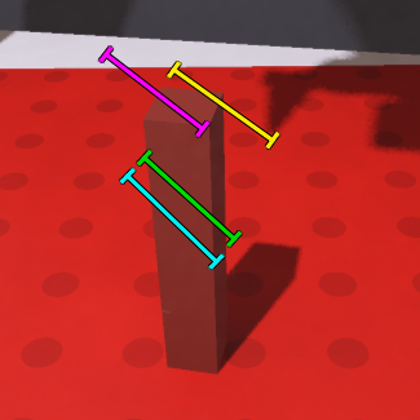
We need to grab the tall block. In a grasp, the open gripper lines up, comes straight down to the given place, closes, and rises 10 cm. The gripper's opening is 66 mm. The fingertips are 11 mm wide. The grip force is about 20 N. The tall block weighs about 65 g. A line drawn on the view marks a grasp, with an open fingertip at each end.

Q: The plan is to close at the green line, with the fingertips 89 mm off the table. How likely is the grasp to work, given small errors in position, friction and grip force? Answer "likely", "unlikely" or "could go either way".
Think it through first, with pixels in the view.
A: Open fingertips: [144, 157] and [234, 238]
Way in: clear.
The fingers overlap it by 38 mm from their tips.
Width at the pads: 33 mm
Once gripped, the pads press on it head-on.
Weight: about 65 g
Center of mass: [192, 245], 2 mm horizontally from the middle of where it's gripped
The pads can hold that.
Answer: likely
